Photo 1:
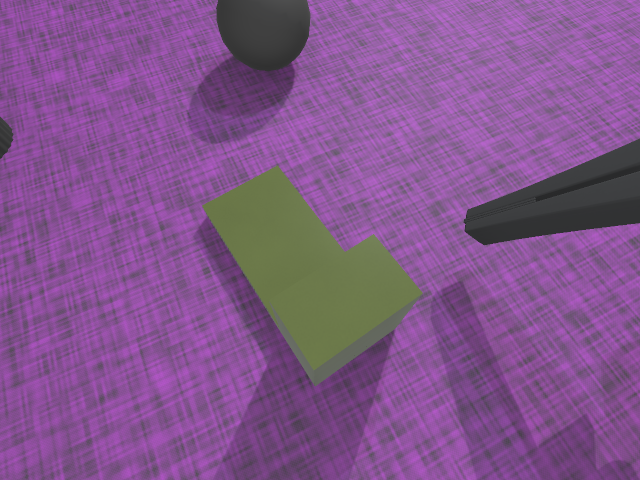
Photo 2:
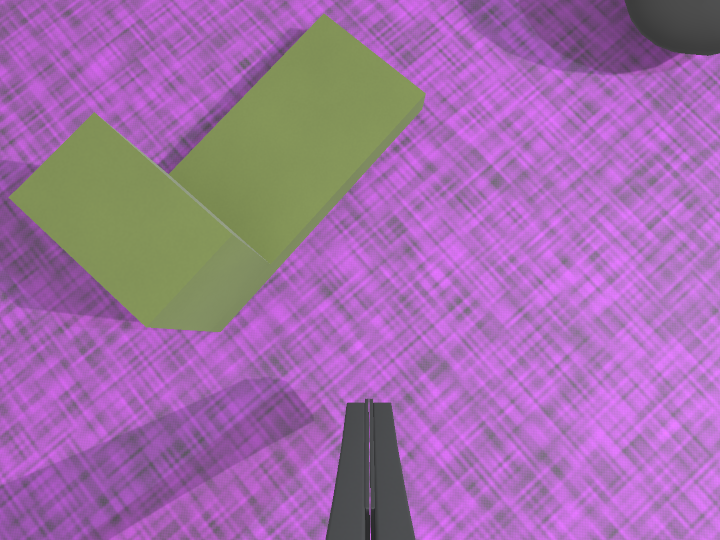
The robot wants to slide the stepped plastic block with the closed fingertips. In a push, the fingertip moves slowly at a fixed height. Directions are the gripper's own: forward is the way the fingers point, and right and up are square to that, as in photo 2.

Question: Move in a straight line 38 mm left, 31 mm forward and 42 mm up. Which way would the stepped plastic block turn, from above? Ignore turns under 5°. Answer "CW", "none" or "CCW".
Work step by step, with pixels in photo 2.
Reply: The push goes from (369, 418) to (244, 242).
In photo 2, it goes mostly up.
The center of mass is at (221, 200). Projected to the push's height, it's at (217, 196).
The push's line passes through the center of mass.
Pushing up, through the center of mass, slides it with almost no turn.
Answer: none
